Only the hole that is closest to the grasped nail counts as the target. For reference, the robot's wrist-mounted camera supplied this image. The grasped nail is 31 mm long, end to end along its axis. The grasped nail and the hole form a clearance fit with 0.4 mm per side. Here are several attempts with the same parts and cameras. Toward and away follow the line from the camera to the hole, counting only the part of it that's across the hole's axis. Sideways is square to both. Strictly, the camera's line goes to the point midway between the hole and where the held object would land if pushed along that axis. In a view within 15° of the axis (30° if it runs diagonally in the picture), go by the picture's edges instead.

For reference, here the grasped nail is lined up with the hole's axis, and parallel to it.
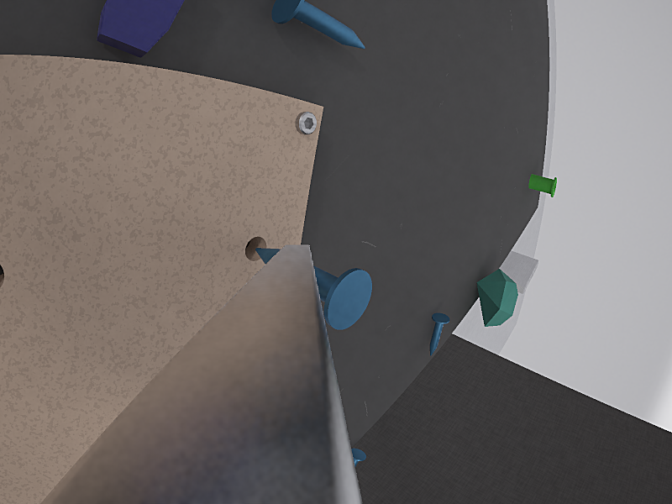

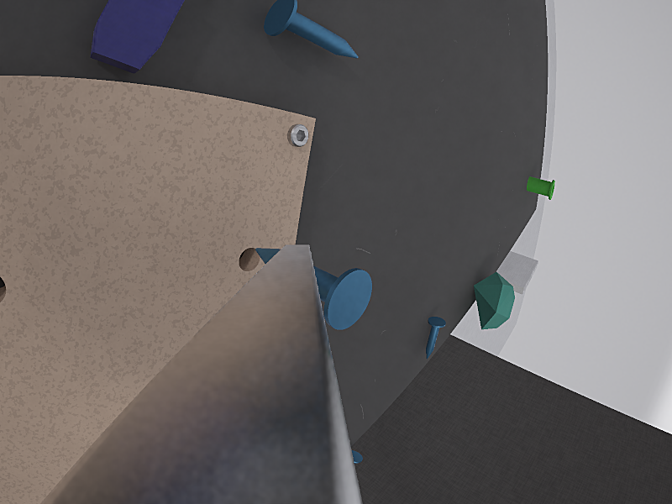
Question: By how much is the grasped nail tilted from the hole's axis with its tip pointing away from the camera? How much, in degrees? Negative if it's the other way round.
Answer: 0
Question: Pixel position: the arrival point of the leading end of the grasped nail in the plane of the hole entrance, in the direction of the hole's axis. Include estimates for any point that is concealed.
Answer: (252, 246)
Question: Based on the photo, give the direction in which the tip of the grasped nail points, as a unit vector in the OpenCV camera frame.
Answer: [-0.71, -0.31, 0.63]

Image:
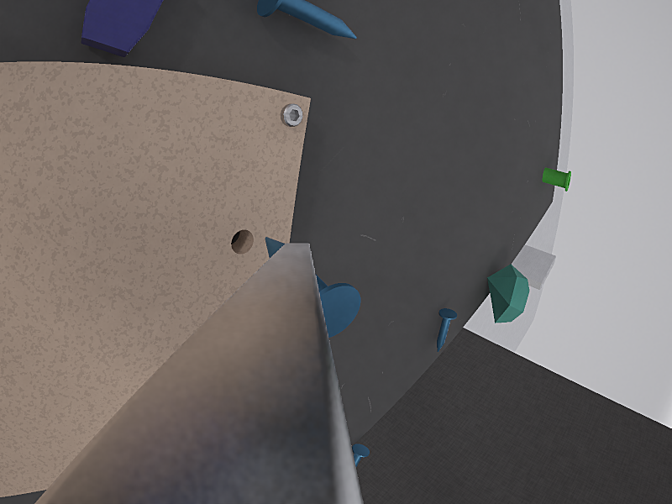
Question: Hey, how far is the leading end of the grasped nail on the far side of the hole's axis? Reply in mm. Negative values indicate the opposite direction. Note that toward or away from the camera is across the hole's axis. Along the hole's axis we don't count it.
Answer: 3.7
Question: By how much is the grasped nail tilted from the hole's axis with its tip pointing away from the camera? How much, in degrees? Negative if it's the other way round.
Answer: 3
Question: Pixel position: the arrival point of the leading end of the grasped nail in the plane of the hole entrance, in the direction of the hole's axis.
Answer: (260, 235)
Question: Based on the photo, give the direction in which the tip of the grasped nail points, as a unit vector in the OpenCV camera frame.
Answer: [-0.54, -0.47, 0.70]

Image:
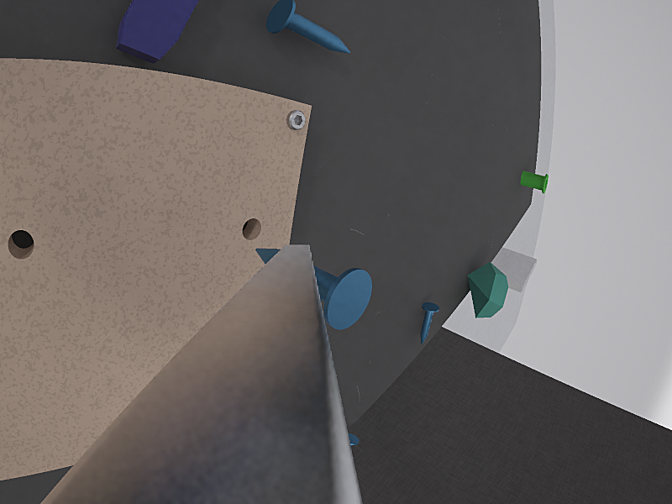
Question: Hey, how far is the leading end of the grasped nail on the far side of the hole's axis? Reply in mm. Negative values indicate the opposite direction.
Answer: -4.6
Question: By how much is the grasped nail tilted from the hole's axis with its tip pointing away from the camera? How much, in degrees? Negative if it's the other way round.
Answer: 0
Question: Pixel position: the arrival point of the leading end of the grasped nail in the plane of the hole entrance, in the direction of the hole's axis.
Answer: (233, 236)
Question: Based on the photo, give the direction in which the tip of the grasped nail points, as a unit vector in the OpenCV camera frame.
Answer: [-0.71, -0.30, 0.64]
